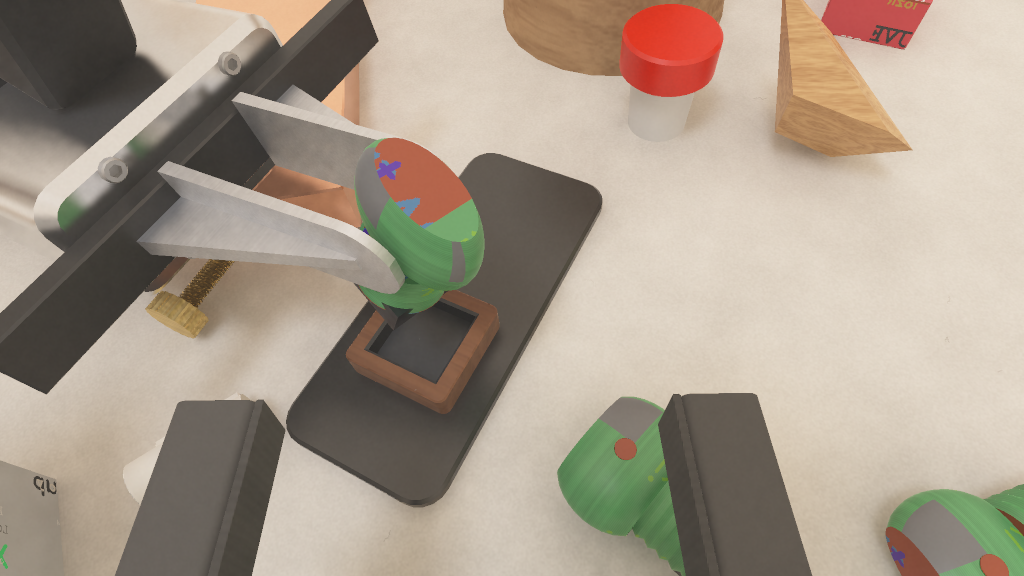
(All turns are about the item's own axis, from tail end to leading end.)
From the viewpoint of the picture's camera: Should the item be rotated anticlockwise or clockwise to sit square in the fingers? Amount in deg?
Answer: Anticlockwise, 19.1 degrees
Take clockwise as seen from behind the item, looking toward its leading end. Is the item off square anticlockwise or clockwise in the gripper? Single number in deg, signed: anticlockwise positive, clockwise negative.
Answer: -19.1
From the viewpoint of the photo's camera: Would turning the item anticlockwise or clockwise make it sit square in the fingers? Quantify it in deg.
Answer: Anticlockwise, 19.1 degrees
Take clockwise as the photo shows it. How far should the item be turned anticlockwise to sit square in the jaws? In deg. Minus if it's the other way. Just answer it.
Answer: 19.1
